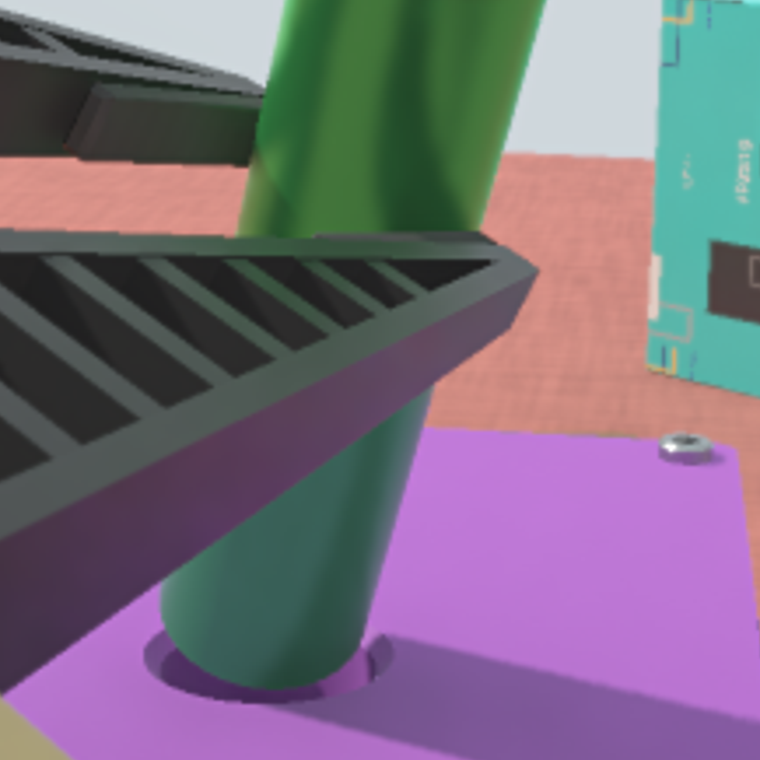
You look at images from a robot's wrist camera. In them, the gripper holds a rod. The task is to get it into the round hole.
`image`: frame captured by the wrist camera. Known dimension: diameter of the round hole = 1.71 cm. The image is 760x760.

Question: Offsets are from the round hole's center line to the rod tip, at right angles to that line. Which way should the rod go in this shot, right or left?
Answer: It should go right.
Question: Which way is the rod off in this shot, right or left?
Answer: It's off to the left.
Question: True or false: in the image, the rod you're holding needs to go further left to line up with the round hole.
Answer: False
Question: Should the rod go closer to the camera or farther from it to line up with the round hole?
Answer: Farther
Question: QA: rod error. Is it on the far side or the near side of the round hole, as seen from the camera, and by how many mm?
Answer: Near side, 1.1 mm
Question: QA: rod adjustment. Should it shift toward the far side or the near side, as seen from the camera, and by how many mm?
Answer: Far side, 1.1 mm
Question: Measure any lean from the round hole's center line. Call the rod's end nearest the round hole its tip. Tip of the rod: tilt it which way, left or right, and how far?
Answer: 9° to the right
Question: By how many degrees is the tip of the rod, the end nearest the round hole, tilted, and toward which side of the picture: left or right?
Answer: 9° to the left
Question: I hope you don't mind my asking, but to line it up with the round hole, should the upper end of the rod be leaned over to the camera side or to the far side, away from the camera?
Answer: Far side
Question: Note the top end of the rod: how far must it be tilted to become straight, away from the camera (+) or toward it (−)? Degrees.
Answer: 26°
